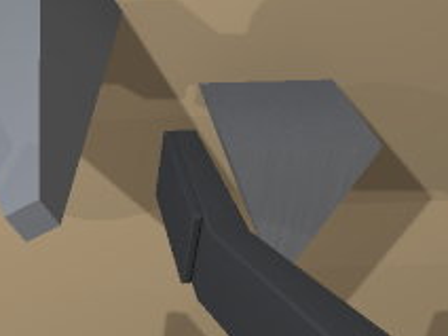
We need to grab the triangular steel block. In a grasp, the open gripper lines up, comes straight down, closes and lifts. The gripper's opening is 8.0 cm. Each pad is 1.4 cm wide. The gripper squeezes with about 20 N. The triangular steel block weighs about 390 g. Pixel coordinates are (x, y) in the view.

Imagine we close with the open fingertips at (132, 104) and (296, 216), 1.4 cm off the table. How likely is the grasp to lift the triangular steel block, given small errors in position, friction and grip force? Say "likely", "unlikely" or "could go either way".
could go either way
